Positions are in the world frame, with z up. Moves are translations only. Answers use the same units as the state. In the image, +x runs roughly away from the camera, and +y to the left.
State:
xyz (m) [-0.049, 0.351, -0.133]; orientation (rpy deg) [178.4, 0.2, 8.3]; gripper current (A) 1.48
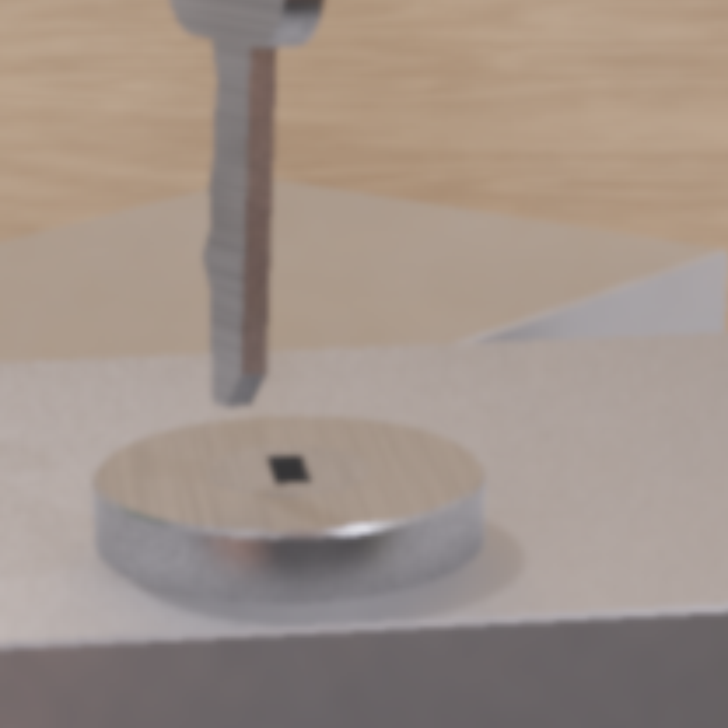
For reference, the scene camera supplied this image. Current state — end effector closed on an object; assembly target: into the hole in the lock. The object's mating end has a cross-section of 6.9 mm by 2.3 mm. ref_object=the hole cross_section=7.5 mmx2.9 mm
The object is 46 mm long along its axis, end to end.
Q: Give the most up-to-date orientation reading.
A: [178.4, 0.2, 8.3]
